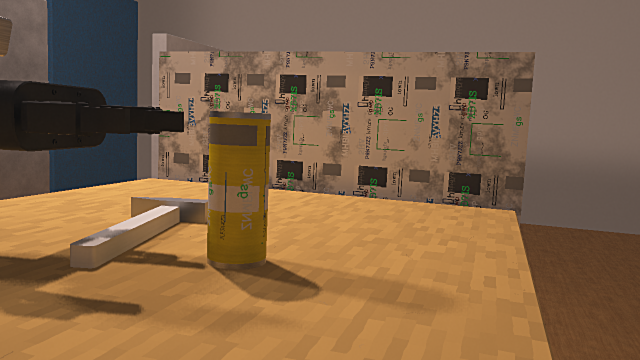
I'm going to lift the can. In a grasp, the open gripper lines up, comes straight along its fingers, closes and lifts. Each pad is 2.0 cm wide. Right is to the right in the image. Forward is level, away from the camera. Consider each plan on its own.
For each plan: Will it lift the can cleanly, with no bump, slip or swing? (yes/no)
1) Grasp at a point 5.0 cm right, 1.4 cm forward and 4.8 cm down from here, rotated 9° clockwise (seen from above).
no
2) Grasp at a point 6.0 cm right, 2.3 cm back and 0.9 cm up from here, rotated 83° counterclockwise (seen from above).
no
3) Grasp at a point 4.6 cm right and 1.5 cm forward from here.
no
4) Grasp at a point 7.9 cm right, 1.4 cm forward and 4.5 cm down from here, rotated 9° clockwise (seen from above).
yes
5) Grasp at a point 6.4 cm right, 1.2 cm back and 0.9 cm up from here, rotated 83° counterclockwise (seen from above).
no
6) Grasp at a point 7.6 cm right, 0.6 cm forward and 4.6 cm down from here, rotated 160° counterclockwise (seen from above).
yes
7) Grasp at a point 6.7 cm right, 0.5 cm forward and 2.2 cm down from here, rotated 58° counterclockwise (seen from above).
yes
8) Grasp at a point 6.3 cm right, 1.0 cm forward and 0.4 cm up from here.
yes
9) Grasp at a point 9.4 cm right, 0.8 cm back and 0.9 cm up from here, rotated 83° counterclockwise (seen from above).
no
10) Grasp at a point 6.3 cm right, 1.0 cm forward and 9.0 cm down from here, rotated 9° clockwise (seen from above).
no
